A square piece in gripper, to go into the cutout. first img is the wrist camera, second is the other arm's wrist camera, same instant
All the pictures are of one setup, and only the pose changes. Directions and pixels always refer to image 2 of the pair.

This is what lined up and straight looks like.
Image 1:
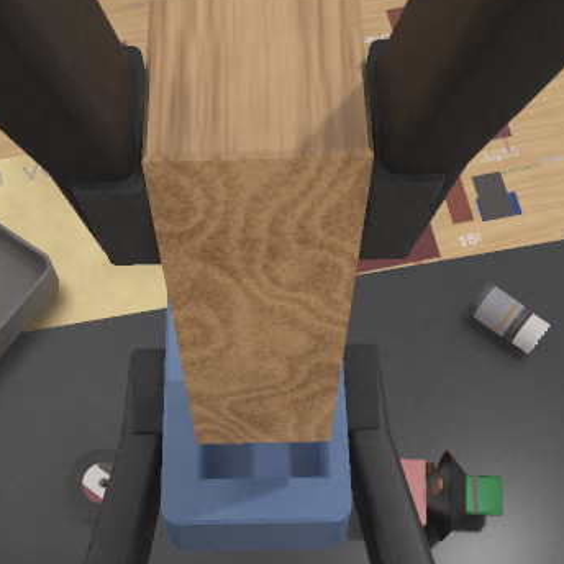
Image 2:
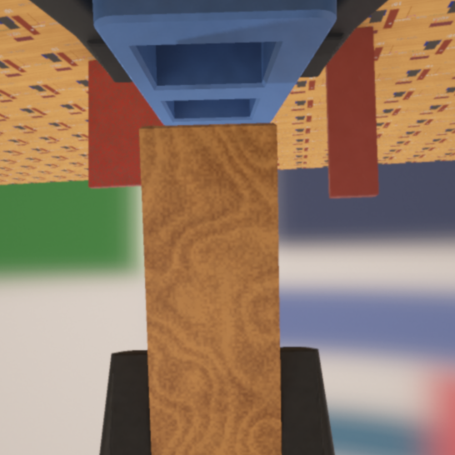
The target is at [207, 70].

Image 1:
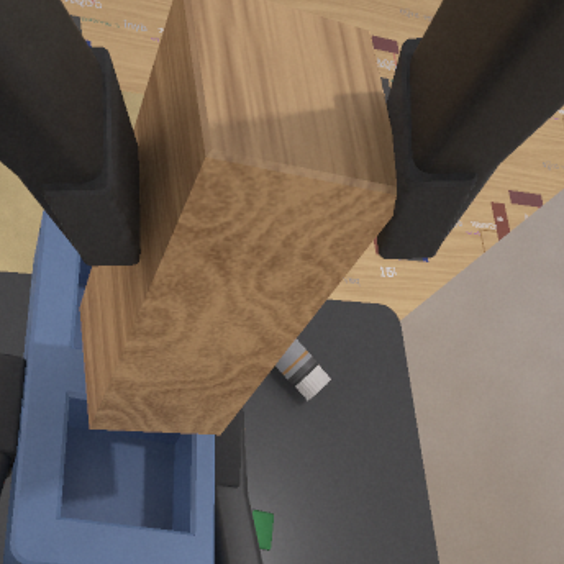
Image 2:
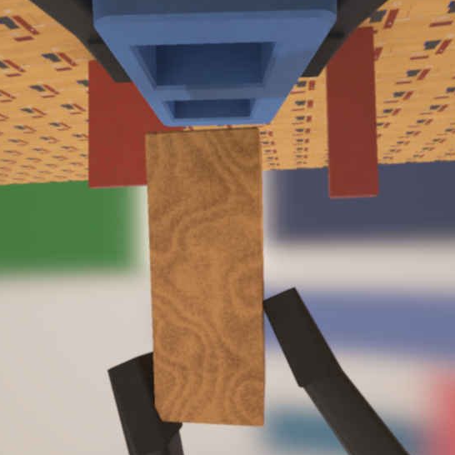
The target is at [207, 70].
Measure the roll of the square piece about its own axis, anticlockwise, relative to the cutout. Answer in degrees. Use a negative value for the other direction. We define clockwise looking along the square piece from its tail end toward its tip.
8

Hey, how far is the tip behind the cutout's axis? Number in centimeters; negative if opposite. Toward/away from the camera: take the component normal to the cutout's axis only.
1.62

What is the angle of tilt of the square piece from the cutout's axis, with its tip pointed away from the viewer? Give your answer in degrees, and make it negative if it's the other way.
0

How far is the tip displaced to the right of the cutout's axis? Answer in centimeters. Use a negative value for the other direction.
0.00
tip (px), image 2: [209, 138]
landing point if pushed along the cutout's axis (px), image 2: [208, 89]

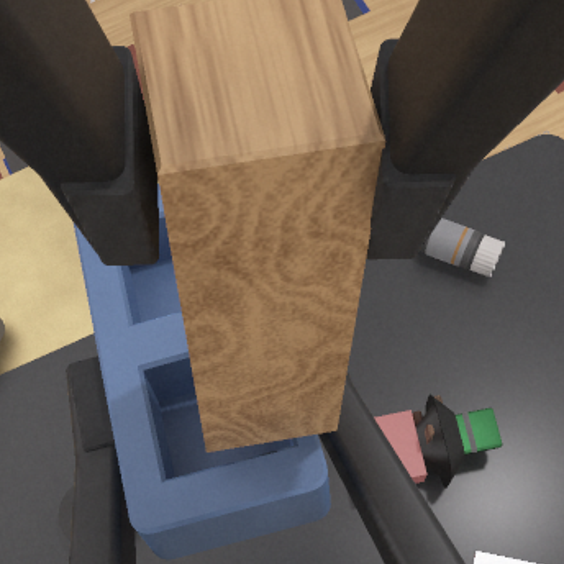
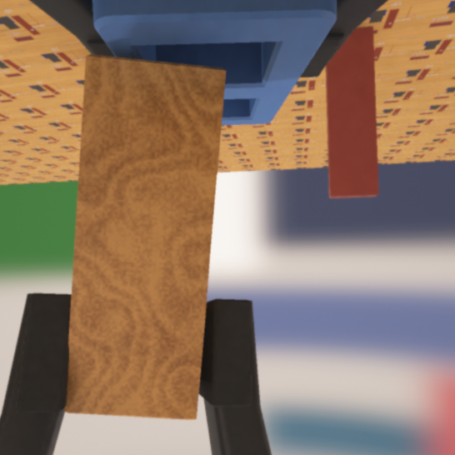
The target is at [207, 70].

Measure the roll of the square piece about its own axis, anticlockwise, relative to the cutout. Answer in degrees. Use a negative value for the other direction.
-3

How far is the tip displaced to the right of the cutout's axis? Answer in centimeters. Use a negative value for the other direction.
-1.12
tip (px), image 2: [163, 81]
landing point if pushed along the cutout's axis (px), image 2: [162, 71]

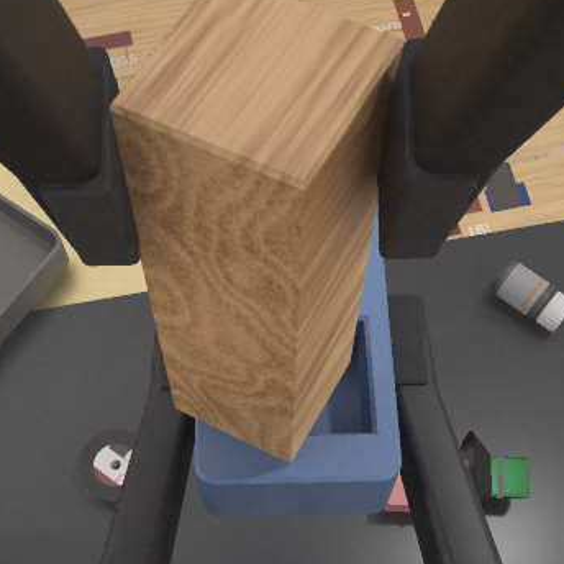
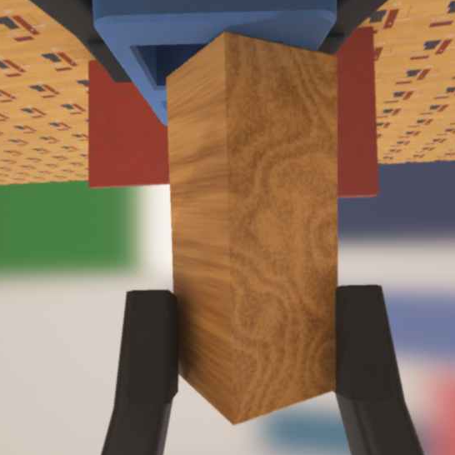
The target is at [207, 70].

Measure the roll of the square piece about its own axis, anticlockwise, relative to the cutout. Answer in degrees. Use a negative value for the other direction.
-29

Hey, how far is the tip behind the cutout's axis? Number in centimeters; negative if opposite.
-0.29

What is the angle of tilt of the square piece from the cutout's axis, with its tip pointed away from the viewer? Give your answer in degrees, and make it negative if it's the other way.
0

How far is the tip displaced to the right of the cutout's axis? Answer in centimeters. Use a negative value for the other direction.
0.94
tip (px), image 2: [246, 65]
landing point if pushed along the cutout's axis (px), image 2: [246, 64]

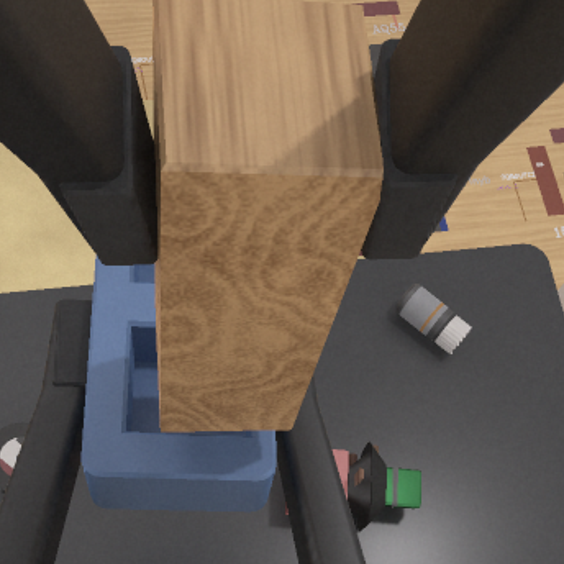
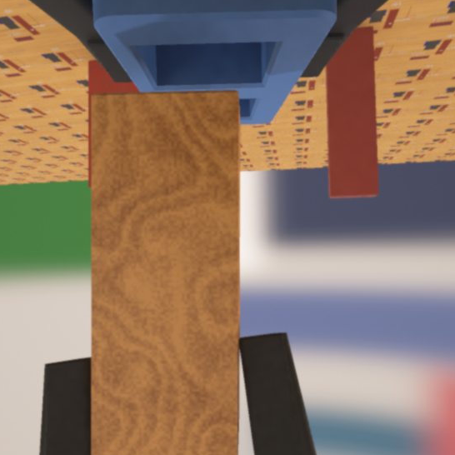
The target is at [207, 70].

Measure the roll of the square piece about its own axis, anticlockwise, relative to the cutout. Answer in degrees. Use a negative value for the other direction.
4

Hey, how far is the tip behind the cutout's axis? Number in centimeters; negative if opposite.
-0.55

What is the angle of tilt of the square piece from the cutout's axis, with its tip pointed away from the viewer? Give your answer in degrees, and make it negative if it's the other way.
4

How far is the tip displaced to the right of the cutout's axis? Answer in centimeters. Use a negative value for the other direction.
-0.78
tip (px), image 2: [177, 112]
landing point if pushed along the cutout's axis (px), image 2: [175, 62]

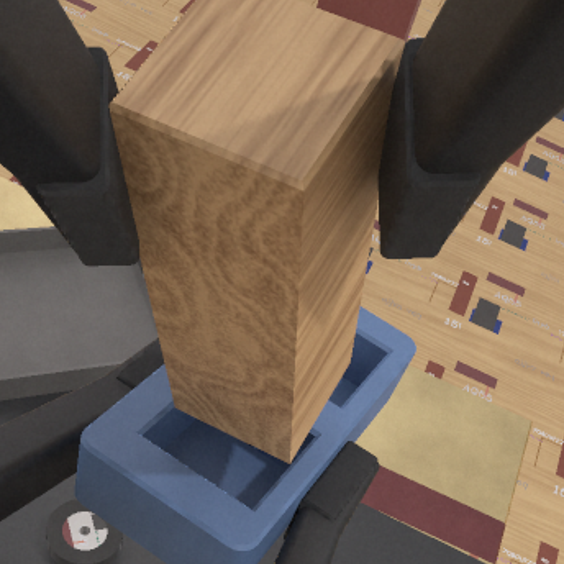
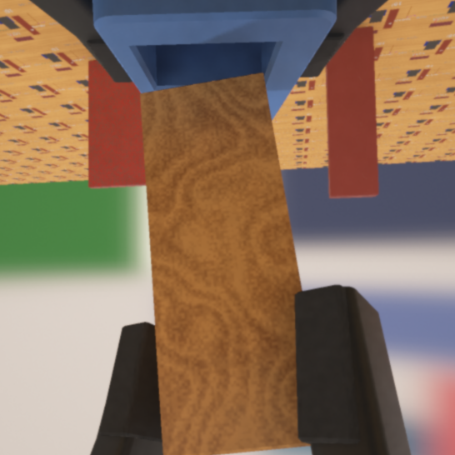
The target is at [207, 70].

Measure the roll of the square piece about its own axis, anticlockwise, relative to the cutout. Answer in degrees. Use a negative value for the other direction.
5

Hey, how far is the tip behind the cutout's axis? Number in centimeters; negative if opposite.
0.86

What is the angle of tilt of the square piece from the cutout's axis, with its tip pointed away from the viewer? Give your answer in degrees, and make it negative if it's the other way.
21
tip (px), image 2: [208, 116]
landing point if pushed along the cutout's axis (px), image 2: [208, 80]
